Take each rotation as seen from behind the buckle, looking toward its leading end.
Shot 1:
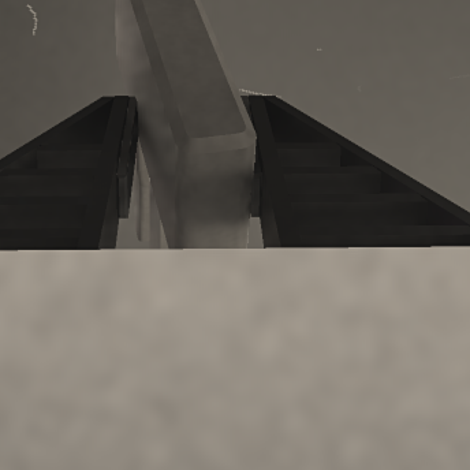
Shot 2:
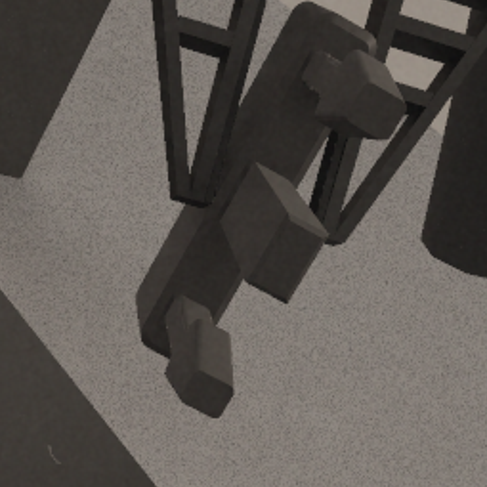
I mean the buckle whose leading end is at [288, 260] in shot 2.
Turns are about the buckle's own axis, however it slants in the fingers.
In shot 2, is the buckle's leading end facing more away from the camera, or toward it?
Toward
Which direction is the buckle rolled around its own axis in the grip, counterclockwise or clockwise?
Counterclockwise
